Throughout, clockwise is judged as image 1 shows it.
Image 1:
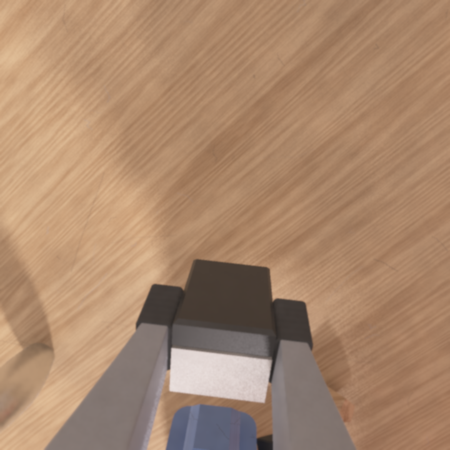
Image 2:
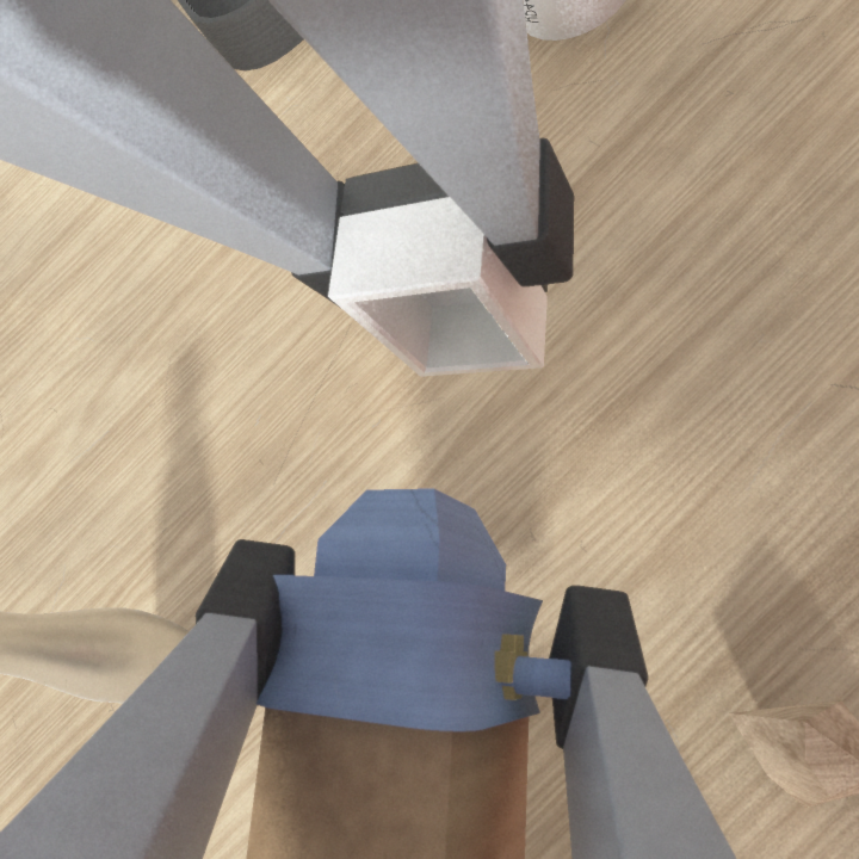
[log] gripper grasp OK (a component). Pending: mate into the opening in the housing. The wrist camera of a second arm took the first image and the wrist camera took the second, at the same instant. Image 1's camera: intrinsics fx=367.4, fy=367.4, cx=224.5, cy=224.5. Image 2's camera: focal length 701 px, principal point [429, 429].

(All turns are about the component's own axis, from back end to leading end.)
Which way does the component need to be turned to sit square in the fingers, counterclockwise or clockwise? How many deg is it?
25° counterclockwise
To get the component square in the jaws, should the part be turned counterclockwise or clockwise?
Counterclockwise
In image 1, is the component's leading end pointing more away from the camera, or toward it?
Toward
